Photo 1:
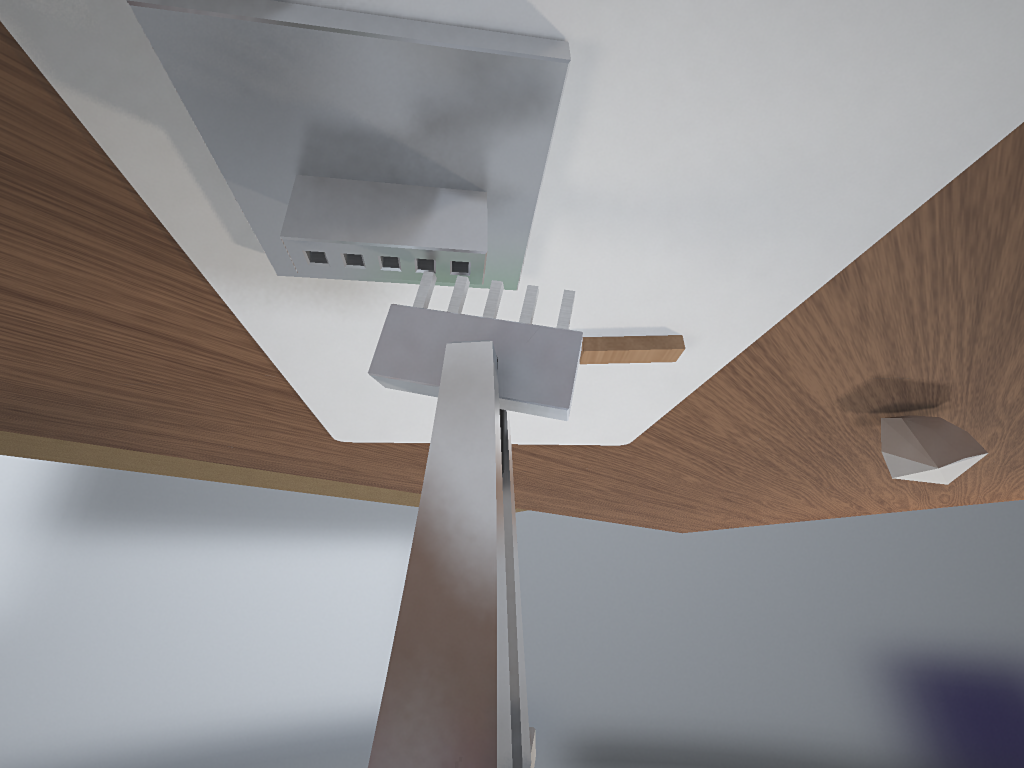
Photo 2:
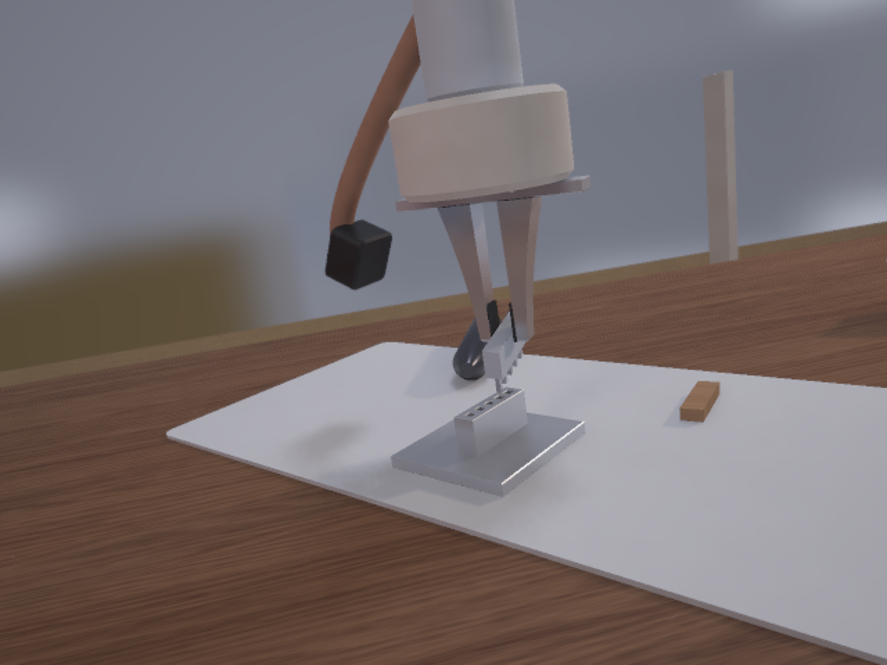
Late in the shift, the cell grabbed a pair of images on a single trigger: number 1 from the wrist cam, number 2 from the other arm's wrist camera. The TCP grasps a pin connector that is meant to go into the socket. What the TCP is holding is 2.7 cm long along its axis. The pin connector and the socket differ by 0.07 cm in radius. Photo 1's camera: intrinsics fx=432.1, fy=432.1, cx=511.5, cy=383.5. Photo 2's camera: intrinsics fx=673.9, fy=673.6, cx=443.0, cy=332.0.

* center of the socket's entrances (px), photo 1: (389, 263)
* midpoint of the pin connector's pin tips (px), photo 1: (498, 283)
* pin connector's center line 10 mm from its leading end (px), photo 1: (487, 323)
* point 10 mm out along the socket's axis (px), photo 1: (385, 299)
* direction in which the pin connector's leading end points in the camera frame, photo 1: [0.21, -0.93, 0.29]
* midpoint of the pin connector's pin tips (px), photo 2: (510, 373)
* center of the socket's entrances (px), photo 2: (490, 402)
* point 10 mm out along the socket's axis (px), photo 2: (487, 383)
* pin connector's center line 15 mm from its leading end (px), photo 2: (507, 349)
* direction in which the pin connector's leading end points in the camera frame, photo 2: [0.15, 0.85, 0.50]
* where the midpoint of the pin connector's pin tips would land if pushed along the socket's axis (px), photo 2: (511, 385)
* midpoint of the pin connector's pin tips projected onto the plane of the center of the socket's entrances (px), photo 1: (497, 260)

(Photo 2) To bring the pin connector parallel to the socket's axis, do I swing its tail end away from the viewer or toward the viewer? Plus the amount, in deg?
away, 16 degrees

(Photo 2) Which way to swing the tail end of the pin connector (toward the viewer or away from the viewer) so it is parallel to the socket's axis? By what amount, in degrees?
away, 16 degrees

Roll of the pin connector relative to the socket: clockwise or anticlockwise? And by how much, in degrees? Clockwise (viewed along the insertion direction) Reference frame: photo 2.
anticlockwise, 13 degrees

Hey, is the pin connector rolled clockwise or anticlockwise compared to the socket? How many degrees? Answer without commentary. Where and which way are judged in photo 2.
anticlockwise, 13 degrees

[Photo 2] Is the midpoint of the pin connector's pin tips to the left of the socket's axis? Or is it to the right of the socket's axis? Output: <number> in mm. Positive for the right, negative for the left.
12.0

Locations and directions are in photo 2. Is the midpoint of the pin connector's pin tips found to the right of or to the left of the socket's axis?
right

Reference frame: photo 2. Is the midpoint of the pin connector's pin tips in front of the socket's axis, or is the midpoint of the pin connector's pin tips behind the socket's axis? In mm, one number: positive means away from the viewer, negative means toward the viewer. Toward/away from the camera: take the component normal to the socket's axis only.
21.6

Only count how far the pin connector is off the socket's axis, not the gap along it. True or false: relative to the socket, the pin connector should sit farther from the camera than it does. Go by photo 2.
False

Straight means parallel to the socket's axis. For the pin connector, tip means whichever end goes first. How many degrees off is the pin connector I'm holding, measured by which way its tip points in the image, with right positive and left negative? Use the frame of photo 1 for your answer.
12°

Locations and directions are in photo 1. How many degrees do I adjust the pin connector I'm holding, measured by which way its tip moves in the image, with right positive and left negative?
-12°

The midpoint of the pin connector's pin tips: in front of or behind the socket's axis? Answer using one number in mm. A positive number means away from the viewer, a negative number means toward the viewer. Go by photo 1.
-4.8
